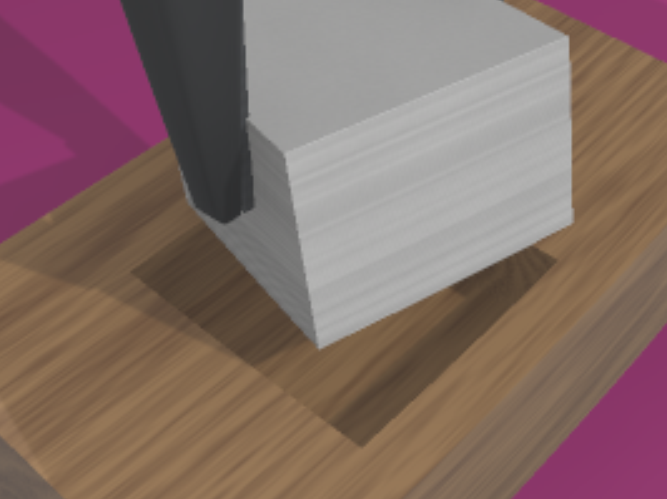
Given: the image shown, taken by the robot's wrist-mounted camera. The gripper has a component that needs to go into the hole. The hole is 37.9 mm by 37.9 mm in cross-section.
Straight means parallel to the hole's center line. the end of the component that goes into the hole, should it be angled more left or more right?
left

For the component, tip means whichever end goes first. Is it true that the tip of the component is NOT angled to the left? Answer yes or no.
yes

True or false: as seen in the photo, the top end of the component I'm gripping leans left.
True

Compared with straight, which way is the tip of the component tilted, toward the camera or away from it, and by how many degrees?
Toward the camera, 8°

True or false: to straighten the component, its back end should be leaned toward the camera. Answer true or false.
true

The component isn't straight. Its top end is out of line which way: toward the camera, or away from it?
away

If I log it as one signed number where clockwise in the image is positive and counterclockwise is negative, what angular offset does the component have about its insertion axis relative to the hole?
17°

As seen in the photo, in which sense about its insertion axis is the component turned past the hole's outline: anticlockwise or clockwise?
clockwise

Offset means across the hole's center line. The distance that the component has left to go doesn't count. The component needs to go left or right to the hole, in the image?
Left

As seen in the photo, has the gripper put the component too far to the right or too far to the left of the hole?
It has put it too far to the right.

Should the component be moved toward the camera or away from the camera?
toward the camera

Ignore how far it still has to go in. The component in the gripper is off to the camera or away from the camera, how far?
Away from the camera, 4.1 mm.

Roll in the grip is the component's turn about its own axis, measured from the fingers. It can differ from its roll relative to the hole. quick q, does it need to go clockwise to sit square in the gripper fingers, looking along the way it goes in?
no
